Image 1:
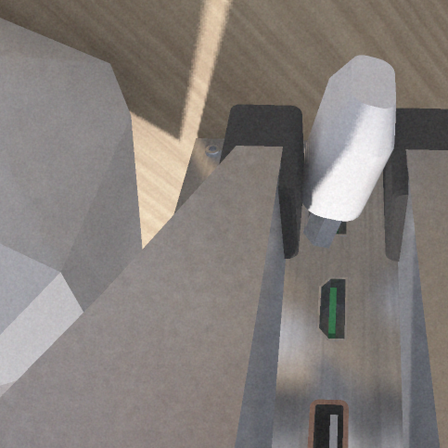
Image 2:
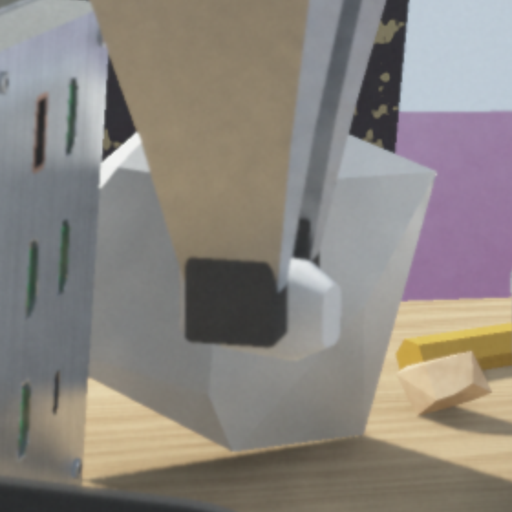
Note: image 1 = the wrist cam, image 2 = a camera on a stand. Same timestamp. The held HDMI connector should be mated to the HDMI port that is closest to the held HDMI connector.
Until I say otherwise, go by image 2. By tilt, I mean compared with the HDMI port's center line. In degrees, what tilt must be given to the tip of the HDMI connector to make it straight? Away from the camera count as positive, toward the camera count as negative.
-16°
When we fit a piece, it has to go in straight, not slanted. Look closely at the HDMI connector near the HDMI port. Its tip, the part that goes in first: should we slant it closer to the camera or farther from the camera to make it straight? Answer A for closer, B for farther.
A
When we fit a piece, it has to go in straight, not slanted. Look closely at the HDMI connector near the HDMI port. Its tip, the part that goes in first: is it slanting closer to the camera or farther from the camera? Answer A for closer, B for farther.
B
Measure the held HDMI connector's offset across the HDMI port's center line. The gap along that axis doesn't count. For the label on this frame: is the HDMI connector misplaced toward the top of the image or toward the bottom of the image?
Top
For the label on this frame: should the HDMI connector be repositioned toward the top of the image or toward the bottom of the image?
Bottom
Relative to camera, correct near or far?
Near
